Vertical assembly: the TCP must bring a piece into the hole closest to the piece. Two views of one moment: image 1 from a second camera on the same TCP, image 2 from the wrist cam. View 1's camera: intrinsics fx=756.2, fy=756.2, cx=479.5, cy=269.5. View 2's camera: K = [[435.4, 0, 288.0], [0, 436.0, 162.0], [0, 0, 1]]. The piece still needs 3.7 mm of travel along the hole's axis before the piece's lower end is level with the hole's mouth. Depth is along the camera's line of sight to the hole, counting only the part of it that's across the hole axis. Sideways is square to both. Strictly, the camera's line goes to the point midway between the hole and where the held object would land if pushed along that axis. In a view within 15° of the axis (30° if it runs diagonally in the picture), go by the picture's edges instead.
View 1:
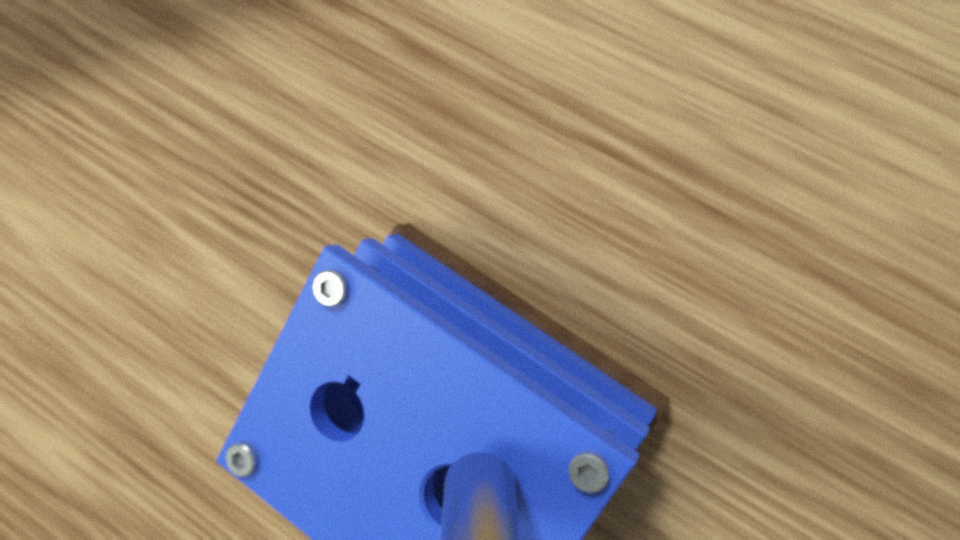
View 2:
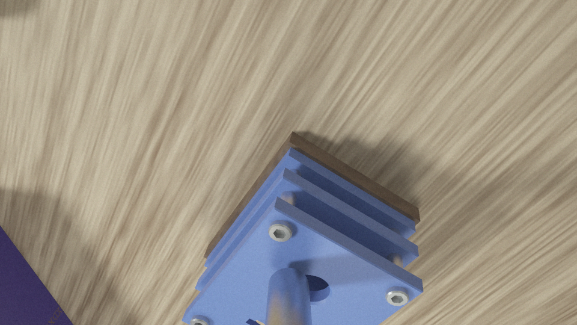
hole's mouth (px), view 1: (454, 500)
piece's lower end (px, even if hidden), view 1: (480, 480)
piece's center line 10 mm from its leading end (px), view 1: (480, 513)
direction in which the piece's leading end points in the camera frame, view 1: [0.00, -0.26, 0.96]
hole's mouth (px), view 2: (309, 290)
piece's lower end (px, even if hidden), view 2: (288, 283)
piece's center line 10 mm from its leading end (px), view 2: (288, 303)
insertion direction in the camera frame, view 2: [0.15, -0.56, 0.82]
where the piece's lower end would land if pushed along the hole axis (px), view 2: (290, 274)
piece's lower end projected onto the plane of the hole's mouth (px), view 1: (487, 472)
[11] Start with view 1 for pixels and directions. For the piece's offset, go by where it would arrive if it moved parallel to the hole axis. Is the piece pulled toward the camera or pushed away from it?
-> pulled
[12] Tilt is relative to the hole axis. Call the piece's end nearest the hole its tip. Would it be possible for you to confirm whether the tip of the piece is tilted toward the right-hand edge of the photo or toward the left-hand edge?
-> It is tilted toward the left-hand edge.
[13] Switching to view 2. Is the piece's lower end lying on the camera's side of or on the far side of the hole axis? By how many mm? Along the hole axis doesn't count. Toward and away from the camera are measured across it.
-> 5.7 mm to the camera's side
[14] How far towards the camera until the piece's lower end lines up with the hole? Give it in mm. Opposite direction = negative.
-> -5.7
